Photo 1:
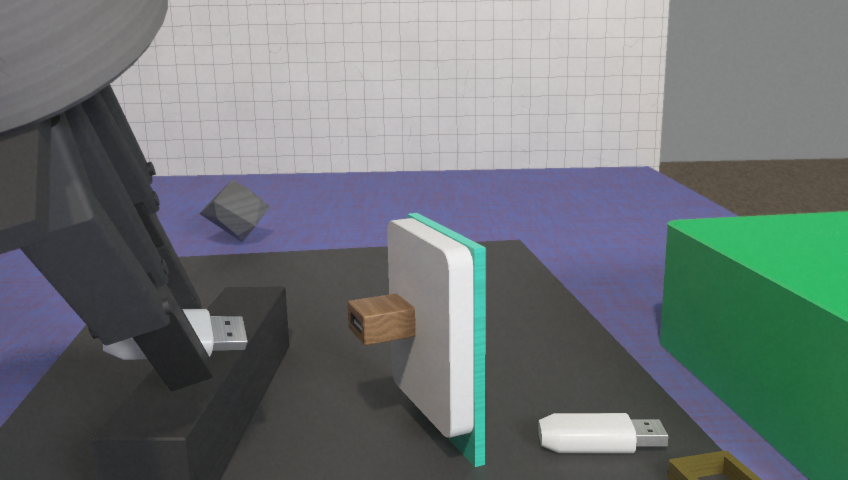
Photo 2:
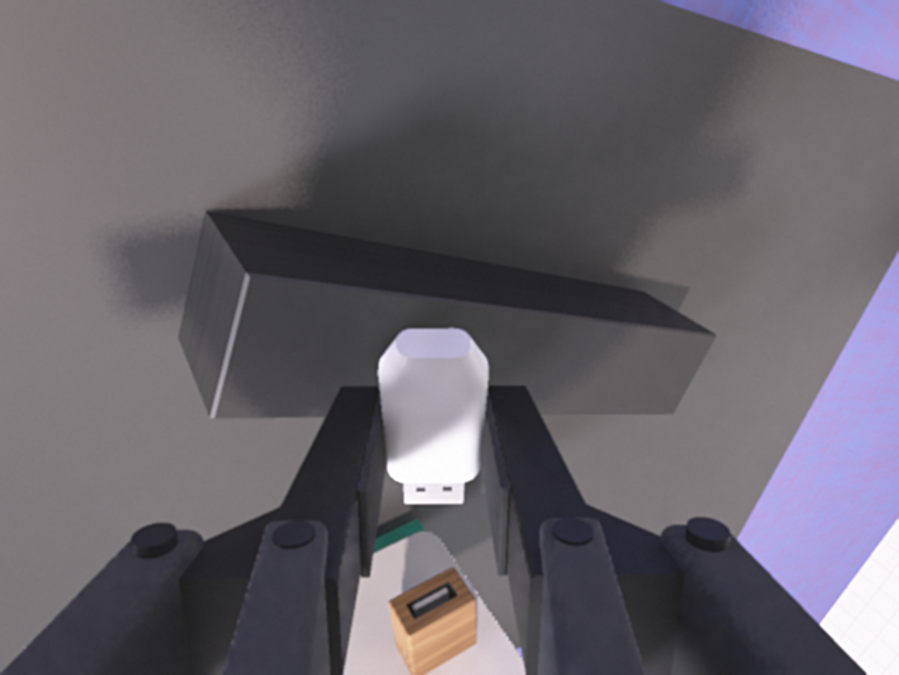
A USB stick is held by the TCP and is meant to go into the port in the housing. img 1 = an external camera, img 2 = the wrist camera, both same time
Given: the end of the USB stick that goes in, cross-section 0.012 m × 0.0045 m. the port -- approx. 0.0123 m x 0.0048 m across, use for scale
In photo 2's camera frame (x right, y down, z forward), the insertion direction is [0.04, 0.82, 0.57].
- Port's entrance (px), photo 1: [355, 322]
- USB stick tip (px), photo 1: [243, 332]
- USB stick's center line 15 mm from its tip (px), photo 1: [199, 333]
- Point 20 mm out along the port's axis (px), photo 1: [302, 331]
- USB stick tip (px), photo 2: [434, 494]
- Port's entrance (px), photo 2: [431, 600]
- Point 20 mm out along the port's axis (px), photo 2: [427, 549]
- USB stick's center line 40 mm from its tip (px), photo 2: [433, 365]
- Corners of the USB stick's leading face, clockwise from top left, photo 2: [405, 485], [462, 484], [463, 503], [404, 504]
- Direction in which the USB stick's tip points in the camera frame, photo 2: [-0.02, 0.70, 0.71]
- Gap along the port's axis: 40.5 mm
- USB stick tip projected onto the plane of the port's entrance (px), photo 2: [442, 605]
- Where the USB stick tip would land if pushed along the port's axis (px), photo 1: [354, 314]
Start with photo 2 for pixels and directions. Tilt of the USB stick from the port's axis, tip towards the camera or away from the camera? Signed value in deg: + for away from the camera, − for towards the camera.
10.6
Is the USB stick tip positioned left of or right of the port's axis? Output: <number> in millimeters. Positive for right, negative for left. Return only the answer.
2.5
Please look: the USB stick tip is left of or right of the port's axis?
Right
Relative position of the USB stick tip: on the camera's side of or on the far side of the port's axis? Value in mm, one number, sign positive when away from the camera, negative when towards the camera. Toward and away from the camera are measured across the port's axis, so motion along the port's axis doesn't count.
-1.9
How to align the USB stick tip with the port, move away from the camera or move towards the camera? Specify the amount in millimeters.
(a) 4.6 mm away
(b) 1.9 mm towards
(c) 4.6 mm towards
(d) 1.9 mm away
d
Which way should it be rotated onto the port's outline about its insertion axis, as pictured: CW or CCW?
CCW
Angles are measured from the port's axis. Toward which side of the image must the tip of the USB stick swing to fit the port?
Right
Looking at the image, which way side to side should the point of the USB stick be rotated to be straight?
Right
